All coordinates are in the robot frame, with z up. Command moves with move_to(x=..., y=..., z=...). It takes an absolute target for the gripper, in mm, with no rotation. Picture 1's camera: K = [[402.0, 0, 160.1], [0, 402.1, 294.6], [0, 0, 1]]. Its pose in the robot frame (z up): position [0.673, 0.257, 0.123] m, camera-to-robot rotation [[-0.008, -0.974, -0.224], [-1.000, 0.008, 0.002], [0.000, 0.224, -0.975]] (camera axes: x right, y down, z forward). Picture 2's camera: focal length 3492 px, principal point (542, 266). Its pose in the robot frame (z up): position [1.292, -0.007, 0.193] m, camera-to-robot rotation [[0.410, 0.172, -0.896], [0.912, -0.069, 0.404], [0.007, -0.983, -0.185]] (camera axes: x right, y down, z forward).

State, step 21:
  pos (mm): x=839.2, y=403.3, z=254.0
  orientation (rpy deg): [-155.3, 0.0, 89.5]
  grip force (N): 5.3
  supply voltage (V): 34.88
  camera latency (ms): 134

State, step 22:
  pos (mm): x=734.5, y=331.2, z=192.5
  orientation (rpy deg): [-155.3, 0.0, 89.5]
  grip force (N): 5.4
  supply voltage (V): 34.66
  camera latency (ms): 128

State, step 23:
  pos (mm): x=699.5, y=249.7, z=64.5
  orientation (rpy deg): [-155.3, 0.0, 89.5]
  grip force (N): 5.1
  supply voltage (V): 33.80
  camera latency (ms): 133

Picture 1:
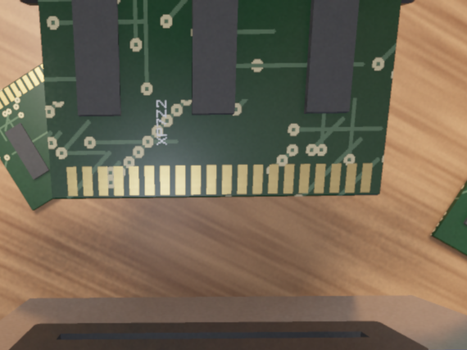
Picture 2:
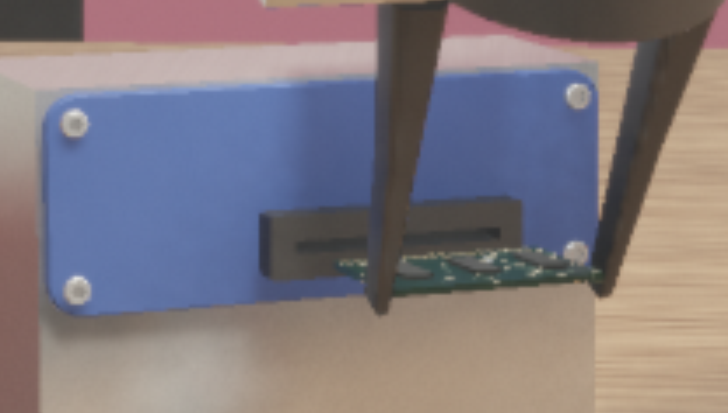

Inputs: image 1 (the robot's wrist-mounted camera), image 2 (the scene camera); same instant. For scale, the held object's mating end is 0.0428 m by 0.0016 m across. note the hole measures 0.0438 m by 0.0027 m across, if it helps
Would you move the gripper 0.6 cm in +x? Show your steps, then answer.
Now at x=699.5, y=249.7, z=64.5
Move by x=6.0, y=0.0, z=0.0
x: 699.5 + 6.0 = 705.5
y: 249.7 + 0.0 = 249.7
z: 64.5 + 0.0 = 64.5
Final answer: move_to(x=705.5, y=249.7, z=64.5)
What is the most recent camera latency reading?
133 ms
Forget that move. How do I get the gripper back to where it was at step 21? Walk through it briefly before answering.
Now at x=699.5, y=249.7, z=64.5
Move by x=139.7, y=153.6, z=189.5
x: 699.5 + 139.7 = 839.2
y: 249.7 + 153.6 = 403.3
z: 64.5 + 189.5 = 254.0
Final answer: move_to(x=839.2, y=403.3, z=254.0)
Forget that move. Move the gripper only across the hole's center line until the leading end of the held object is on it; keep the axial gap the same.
move_to(x=699.5, y=249.8, z=64.7)
